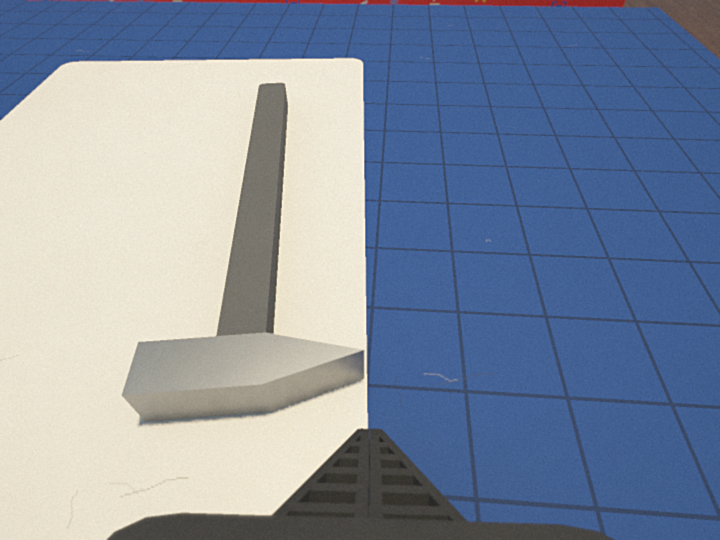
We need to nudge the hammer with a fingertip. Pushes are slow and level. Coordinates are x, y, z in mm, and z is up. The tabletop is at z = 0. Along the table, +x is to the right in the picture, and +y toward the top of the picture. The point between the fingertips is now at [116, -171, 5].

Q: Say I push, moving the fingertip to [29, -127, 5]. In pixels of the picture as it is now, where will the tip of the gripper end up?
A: [178, 344]

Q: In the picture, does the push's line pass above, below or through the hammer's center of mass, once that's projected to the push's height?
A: Below it

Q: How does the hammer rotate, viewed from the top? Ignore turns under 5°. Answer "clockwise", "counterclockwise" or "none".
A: clockwise
